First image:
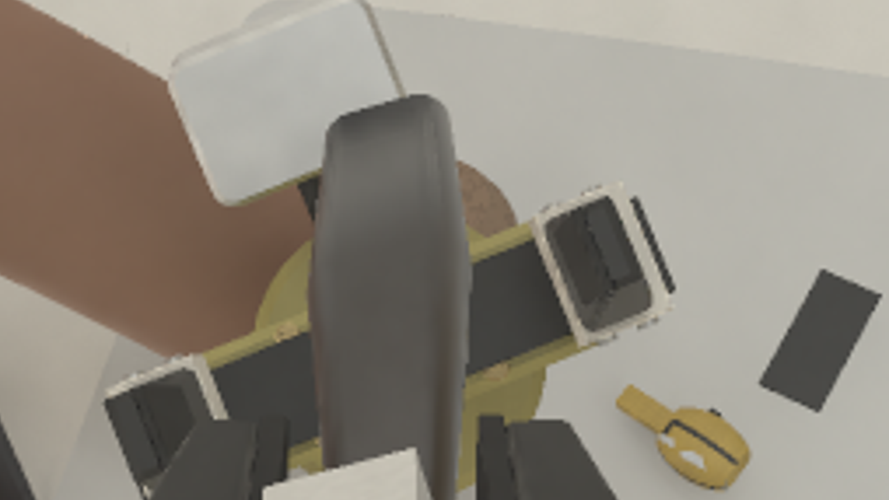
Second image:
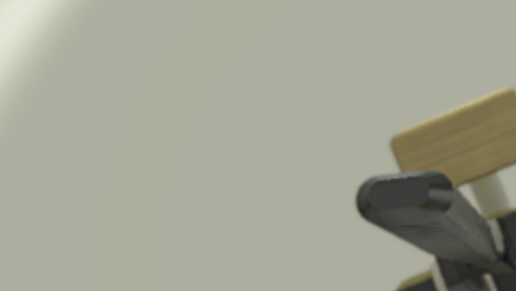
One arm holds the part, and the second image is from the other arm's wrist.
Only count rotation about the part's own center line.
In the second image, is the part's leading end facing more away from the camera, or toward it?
Toward
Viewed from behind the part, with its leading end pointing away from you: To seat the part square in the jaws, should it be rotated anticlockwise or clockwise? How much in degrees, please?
16 deg clockwise
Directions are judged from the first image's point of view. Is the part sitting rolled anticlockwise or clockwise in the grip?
Anticlockwise
